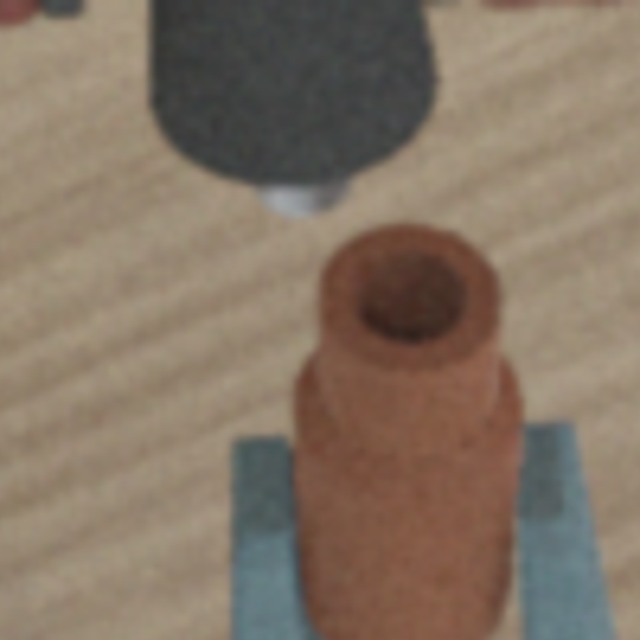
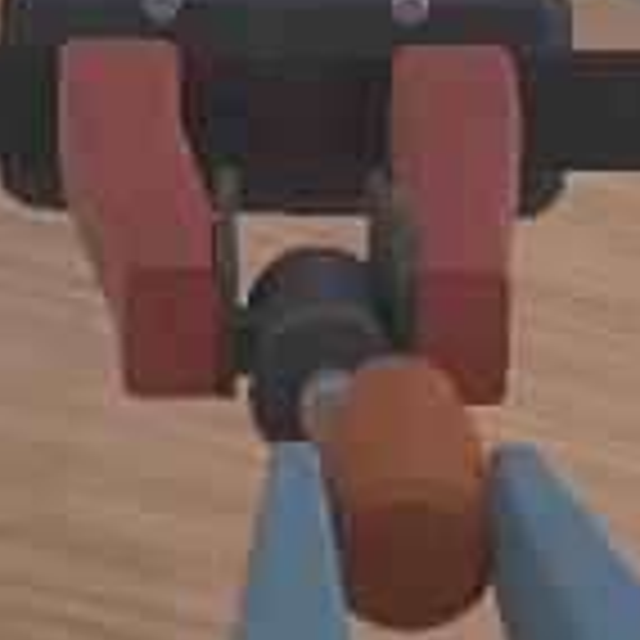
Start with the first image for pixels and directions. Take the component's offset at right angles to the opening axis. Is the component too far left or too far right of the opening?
left

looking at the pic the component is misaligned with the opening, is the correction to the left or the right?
to the right

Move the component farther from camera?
No

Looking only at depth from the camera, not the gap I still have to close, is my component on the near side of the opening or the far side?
It's on the far side.

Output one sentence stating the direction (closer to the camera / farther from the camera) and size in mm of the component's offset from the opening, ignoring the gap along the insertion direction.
The component is 3.3 mm farther from the camera.

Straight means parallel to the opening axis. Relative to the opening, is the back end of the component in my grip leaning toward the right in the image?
No

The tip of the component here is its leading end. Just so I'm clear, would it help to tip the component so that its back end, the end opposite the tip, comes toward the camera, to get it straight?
Yes

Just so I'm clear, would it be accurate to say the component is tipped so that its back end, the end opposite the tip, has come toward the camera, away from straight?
No
